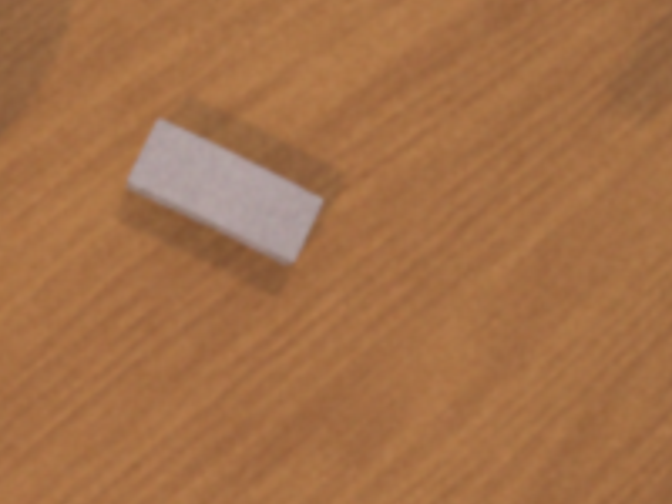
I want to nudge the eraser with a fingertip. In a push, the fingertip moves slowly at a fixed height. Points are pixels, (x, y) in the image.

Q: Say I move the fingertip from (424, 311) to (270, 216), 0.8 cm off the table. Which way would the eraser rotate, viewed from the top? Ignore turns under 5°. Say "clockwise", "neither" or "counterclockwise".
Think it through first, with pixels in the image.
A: In the image, it goes mostly left.
The center of mass is at (224, 192).
The push's line passes through the center of mass.
Pushing left, through the center of mass, slides it with almost no turn.
Answer: neither
